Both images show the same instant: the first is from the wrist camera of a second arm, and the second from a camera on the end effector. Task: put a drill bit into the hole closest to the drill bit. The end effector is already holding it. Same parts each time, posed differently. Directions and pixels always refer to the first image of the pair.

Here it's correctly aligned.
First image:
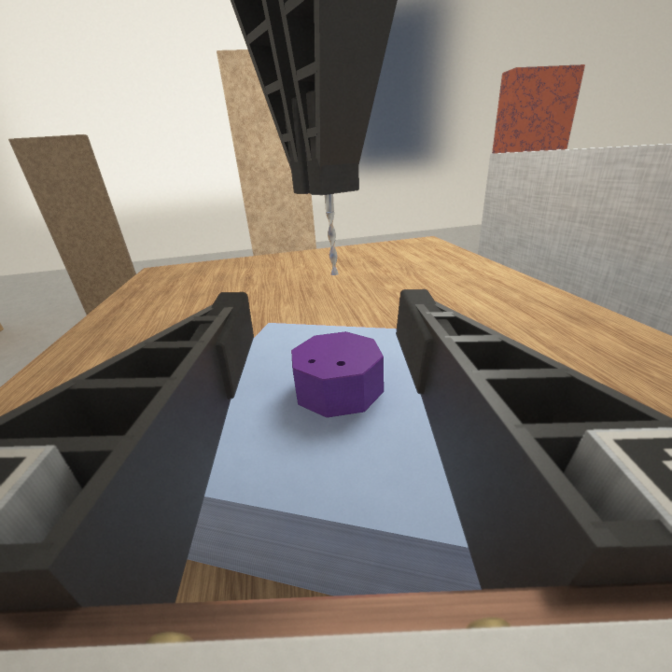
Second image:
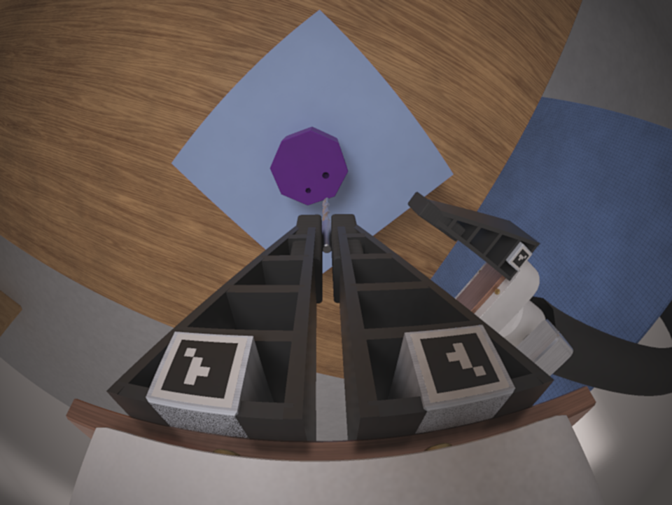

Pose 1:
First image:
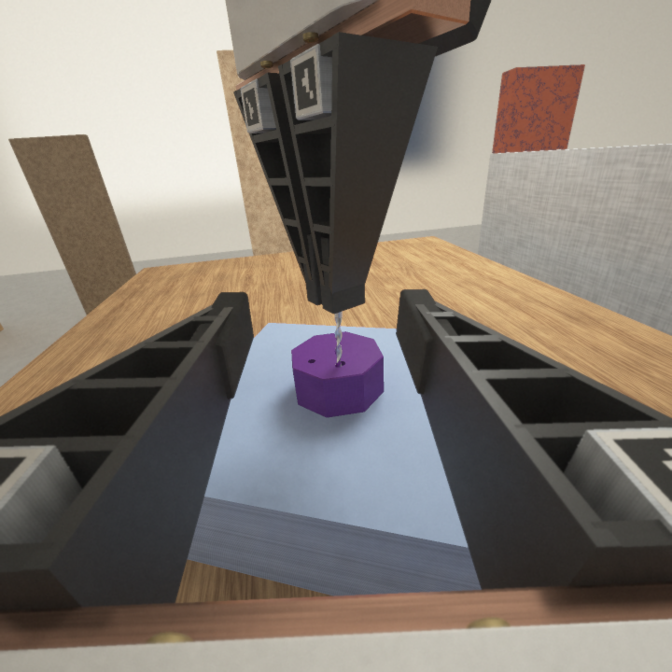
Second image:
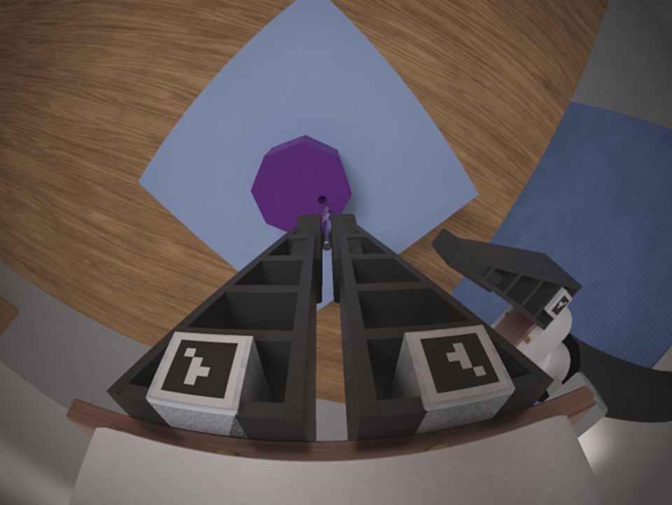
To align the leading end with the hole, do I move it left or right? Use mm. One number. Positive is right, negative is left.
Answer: +1.6

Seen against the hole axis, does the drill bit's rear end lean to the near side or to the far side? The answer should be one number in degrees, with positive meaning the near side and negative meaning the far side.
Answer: -2

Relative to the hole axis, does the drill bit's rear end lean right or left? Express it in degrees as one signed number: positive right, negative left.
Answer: +4
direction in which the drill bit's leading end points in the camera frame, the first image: [0.01, 0.91, 0.42]
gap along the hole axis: 0.3 mm

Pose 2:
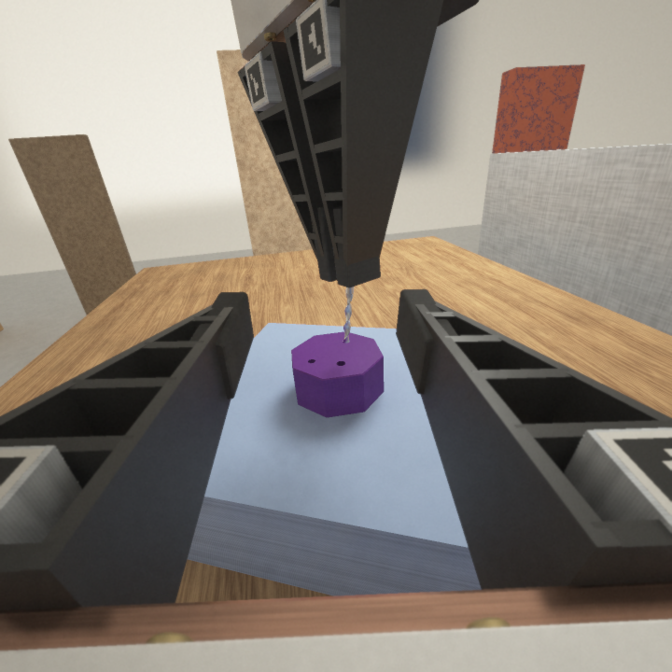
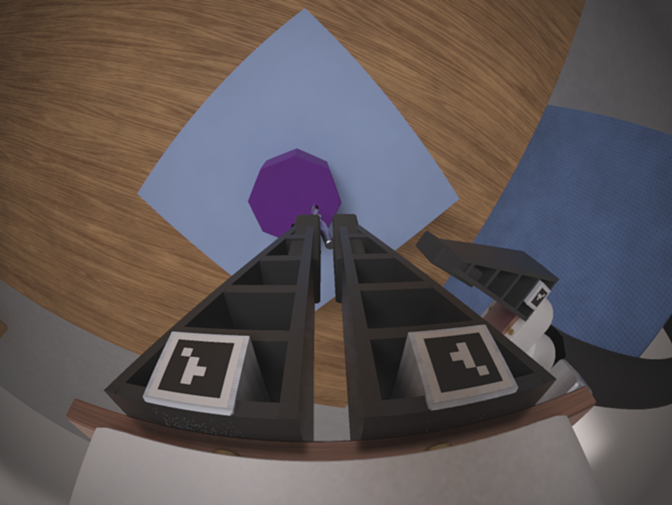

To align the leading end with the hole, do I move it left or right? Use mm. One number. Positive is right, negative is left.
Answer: -3.7

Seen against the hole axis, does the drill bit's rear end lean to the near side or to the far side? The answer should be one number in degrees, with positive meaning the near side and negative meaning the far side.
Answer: +3

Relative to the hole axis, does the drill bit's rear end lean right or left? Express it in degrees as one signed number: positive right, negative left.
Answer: +7
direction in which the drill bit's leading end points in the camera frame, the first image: [-0.05, 0.86, 0.50]
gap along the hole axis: 11.8 mm

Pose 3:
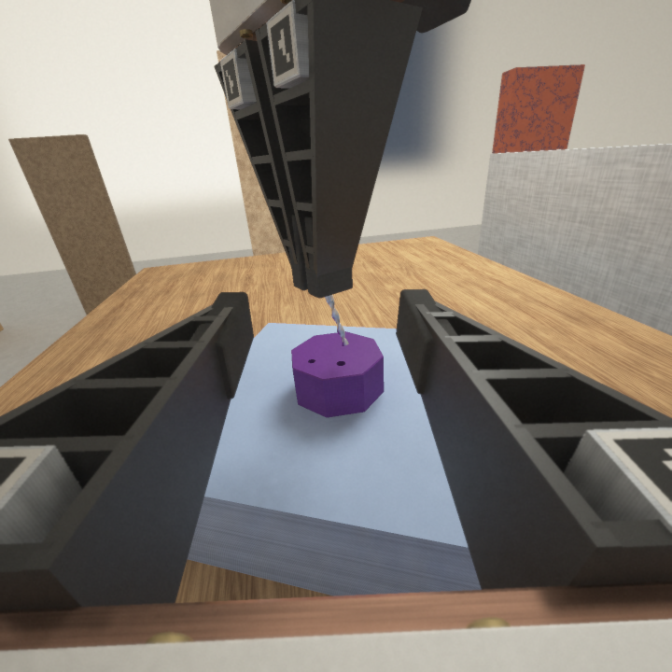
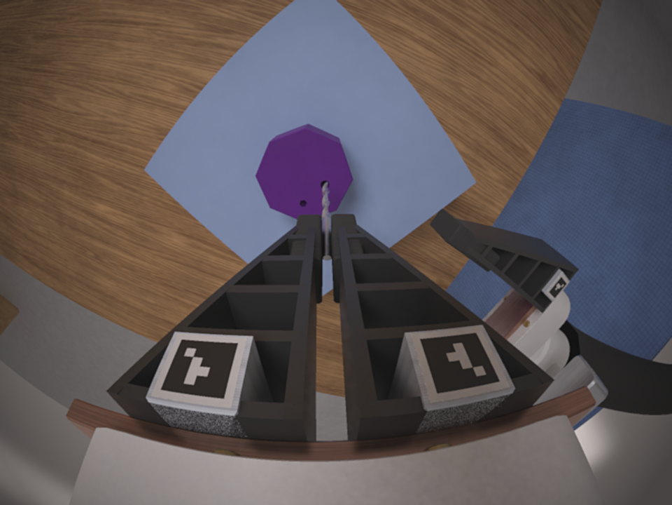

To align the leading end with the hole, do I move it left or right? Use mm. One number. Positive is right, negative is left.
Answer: -3.2

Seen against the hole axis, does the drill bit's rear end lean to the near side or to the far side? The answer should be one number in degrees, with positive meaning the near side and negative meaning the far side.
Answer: +9

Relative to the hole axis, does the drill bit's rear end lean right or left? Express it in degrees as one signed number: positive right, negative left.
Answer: -12
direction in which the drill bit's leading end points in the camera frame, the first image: [0.28, 0.77, 0.57]
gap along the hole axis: 11.3 mm

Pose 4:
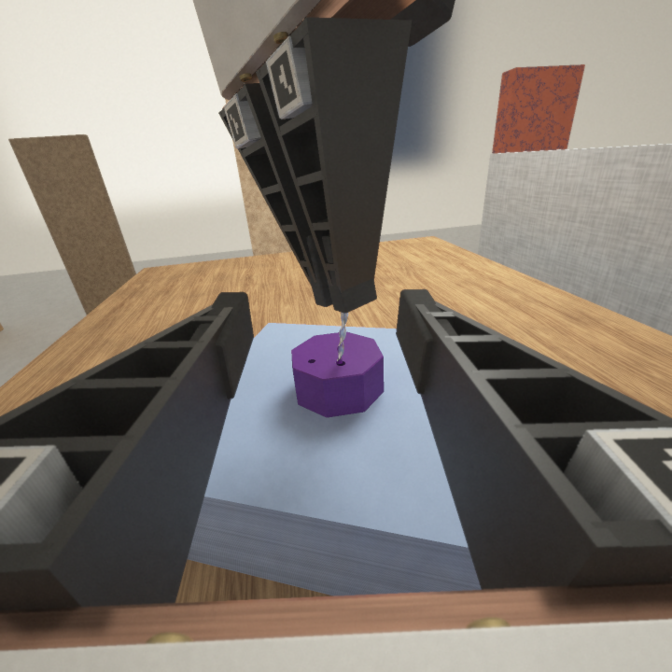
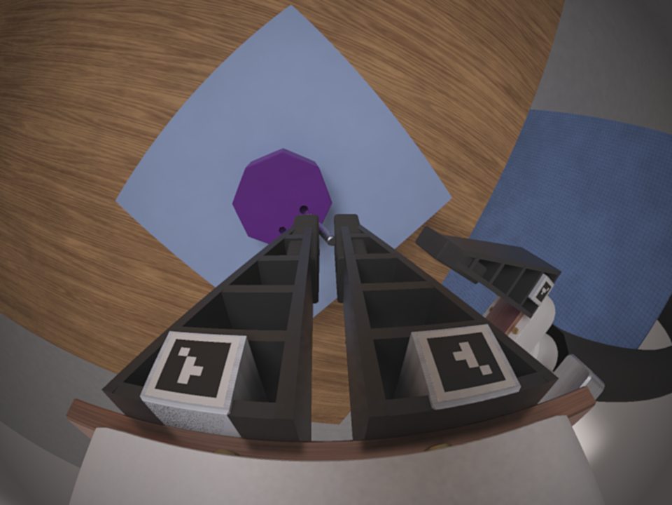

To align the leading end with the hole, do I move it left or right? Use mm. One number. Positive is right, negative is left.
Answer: +1.0

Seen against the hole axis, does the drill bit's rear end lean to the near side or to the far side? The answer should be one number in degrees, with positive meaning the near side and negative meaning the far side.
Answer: +3

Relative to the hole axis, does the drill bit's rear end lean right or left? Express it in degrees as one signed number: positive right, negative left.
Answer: +9
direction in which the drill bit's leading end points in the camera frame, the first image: [-0.09, 0.86, 0.51]
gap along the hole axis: 1.7 mm
